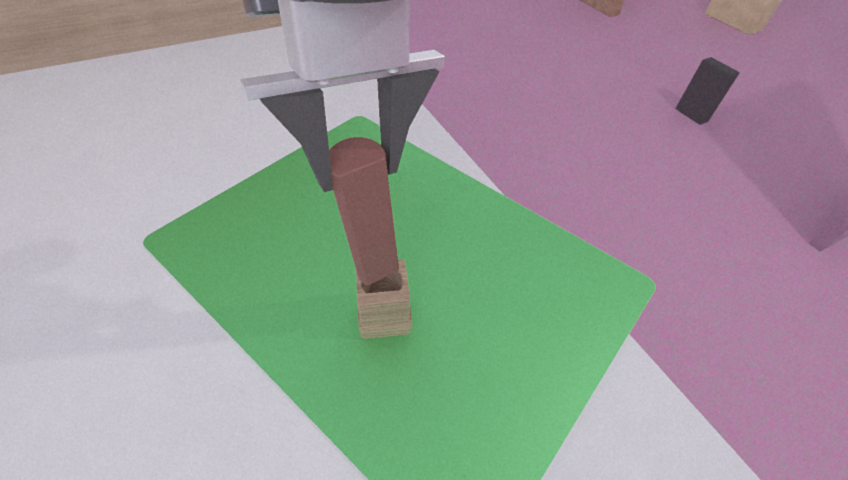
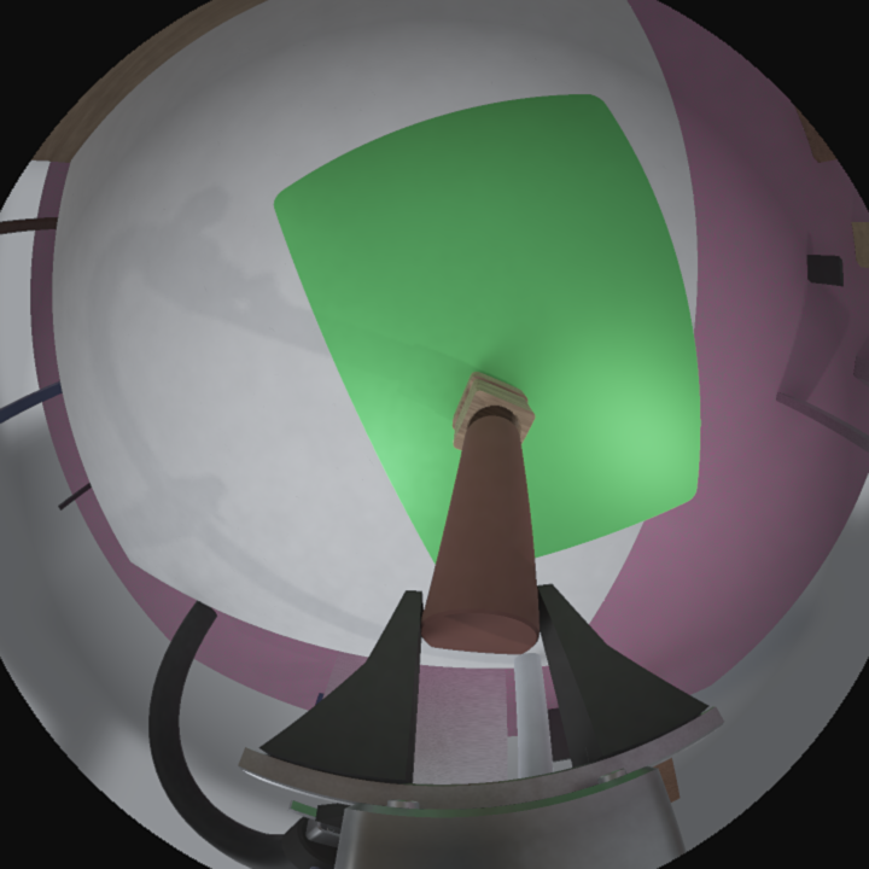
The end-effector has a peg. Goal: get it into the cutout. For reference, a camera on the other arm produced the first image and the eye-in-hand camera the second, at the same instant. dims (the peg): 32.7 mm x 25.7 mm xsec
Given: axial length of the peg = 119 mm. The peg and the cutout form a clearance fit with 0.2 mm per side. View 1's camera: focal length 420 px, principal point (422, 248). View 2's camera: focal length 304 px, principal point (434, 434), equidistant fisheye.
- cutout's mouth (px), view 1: (382, 281)
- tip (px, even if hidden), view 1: (378, 269)
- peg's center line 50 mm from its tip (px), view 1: (370, 231)
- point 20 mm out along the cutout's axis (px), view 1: (381, 266)
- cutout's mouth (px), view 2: (494, 430)
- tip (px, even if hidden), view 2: (492, 441)
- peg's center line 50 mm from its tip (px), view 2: (490, 493)
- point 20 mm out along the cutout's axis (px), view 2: (497, 444)
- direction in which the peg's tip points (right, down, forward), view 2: [0.18, -0.43, 0.88]
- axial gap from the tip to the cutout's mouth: 17.7 mm
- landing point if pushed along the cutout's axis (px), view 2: (490, 430)
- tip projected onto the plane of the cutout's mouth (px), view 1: (379, 282)
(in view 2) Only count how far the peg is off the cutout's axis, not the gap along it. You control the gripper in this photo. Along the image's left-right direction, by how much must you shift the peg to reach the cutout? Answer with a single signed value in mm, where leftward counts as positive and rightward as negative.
-2.4 mm
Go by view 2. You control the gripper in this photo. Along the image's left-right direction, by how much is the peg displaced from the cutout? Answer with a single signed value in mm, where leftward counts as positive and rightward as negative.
+2.4 mm
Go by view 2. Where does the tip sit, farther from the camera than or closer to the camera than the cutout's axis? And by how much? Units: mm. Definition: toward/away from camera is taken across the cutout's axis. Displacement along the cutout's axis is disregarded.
closer, 1.0 mm
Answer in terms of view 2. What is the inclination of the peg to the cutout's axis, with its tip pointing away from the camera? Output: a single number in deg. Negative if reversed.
-2
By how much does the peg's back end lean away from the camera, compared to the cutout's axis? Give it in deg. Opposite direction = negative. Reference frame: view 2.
2
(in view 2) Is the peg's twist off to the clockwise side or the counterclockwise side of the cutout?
counterclockwise
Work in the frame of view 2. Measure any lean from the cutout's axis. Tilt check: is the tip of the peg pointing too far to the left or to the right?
right
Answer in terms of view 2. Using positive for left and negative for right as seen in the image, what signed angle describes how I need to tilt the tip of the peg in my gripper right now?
6°
